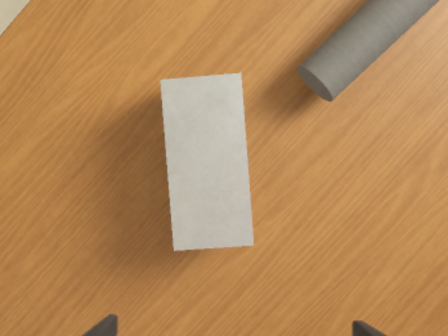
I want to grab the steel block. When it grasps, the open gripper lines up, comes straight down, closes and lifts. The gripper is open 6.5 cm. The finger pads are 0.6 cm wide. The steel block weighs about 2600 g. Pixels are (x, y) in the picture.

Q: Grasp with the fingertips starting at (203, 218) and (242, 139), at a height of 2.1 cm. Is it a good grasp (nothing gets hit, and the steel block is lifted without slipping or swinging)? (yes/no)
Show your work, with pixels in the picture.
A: Way in: a finger hits the steel block at (244, 136).
Answer: no
